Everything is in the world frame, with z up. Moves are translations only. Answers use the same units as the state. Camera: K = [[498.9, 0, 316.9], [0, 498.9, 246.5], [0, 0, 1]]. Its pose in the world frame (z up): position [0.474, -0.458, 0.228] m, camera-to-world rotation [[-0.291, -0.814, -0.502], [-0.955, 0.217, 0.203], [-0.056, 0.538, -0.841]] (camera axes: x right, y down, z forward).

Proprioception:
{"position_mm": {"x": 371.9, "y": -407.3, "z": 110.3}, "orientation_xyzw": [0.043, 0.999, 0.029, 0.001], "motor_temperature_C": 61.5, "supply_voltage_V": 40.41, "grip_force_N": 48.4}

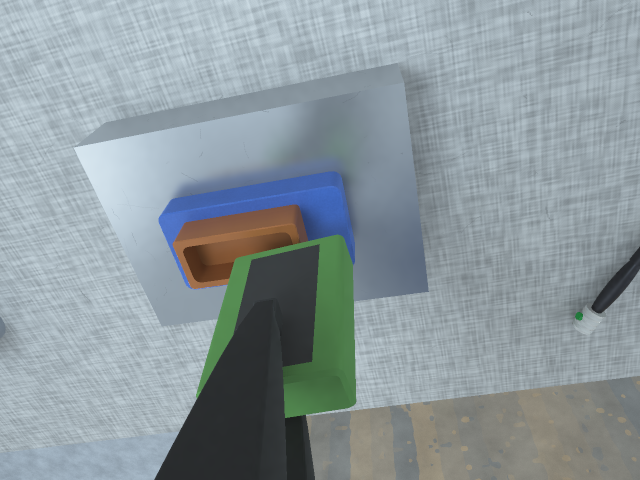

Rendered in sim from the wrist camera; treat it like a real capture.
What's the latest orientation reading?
[0.043, 0.999, 0.029, 0.001]

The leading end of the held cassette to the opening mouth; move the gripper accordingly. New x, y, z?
{"x": 375.3, "y": -385.3, "z": 104.7}

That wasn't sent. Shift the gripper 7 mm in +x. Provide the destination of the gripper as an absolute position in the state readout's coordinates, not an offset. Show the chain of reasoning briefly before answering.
Now at {"x": 371.9, "y": -407.3, "z": 110.3}
Move by {"x": 7.0, "y": 0.0, "z": 0.0}
x: 371.9 + 7.0 = 378.9
y: -407.3 + 0.0 = -407.3
z: 110.3 + 0.0 = 110.3
=> {"x": 378.9, "y": -407.3, "z": 110.3}
